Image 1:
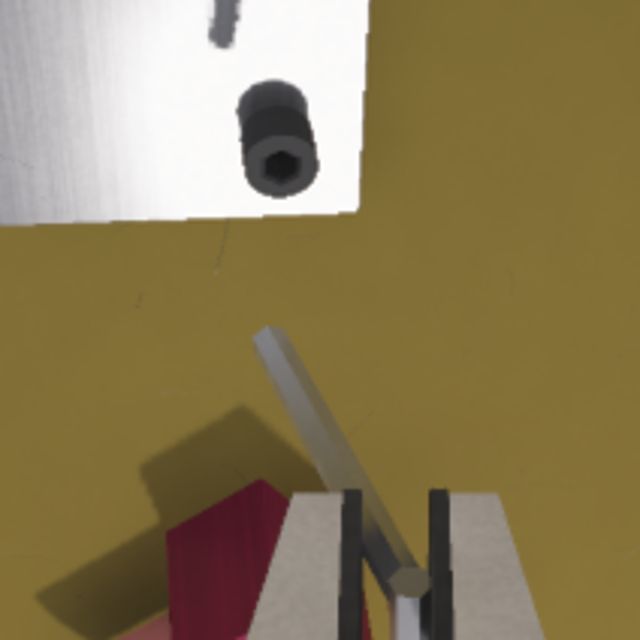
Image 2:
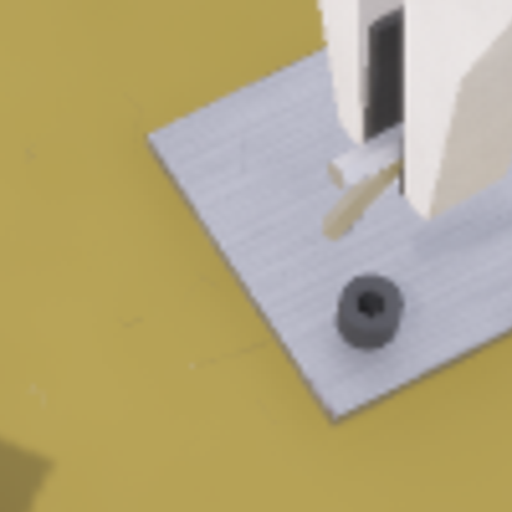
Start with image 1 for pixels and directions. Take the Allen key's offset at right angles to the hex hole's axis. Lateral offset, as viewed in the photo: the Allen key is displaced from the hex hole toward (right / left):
Left
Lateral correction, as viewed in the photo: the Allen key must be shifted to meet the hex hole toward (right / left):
Right
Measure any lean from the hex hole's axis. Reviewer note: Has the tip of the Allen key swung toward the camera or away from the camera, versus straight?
The tip has swung 4° away from the camera.
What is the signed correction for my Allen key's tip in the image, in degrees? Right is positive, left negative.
14°
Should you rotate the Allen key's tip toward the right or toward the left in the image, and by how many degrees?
Toward the right, 14°
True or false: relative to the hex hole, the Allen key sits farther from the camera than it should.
True
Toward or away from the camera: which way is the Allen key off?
Away from the camera
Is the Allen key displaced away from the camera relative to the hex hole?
Yes
